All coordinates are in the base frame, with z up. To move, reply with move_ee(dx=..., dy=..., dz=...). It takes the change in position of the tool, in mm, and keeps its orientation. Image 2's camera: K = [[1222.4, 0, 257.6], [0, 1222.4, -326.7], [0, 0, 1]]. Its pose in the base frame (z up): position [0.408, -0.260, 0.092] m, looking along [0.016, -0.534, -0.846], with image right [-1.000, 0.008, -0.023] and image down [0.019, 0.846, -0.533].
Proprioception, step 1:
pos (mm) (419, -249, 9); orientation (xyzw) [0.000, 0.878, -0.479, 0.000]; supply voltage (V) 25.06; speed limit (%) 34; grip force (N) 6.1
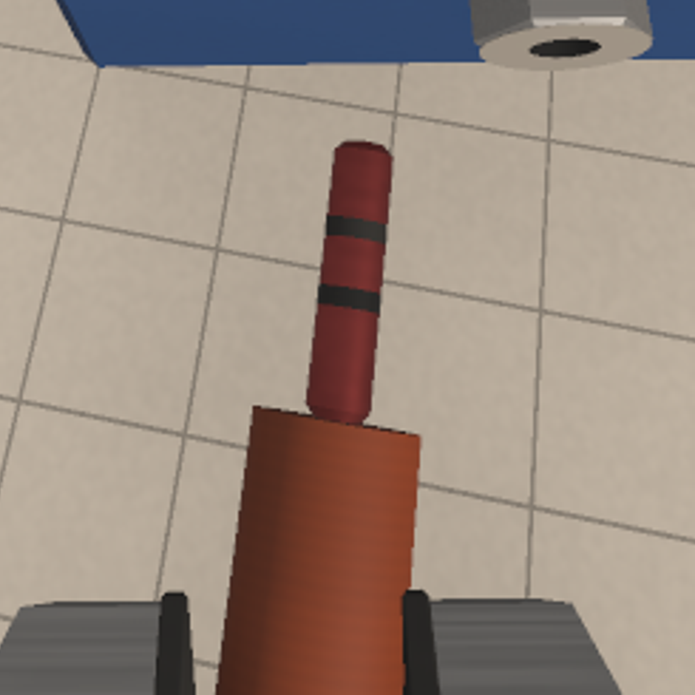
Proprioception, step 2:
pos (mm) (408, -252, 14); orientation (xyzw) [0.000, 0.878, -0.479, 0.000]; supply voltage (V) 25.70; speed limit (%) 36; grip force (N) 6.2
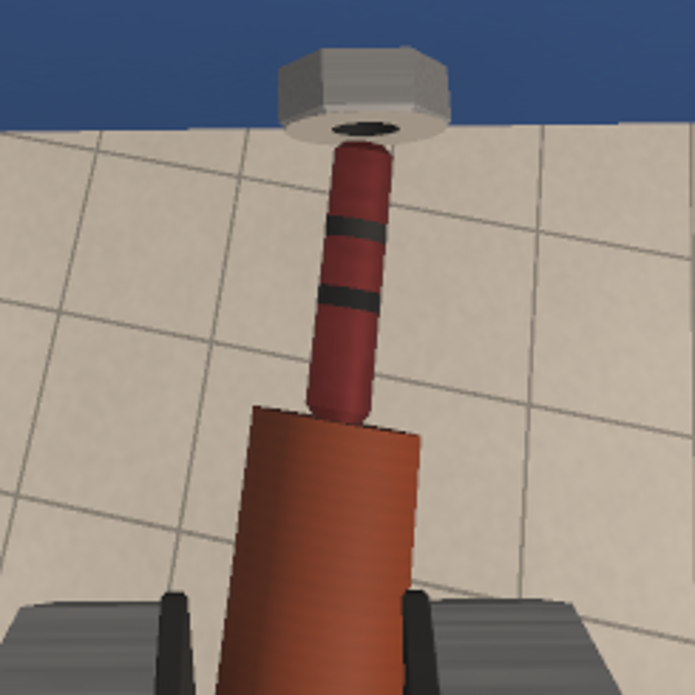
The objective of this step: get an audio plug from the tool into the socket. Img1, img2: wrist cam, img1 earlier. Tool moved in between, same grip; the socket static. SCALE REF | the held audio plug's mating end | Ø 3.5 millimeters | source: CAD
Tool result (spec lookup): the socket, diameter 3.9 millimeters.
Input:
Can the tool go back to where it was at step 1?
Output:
move_ee(dx=11, dy=3, dz=-5)
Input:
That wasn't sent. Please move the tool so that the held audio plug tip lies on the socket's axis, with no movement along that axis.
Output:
move_ee(dx=0, dy=0, dz=3)
